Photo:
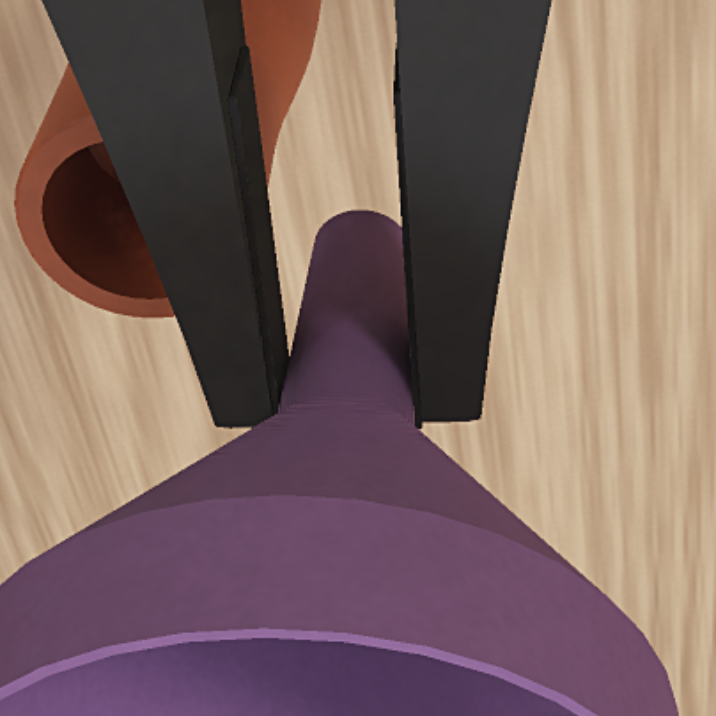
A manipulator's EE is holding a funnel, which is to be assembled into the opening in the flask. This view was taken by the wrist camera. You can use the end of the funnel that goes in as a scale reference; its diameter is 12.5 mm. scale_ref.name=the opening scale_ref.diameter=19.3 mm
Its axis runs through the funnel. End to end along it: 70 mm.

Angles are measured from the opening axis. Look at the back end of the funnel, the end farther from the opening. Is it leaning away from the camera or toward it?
Away
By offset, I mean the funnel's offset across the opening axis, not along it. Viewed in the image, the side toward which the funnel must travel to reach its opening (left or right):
Left
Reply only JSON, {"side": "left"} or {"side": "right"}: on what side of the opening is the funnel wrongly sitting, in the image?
{"side": "right"}
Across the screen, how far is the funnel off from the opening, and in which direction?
23.0 mm to the right
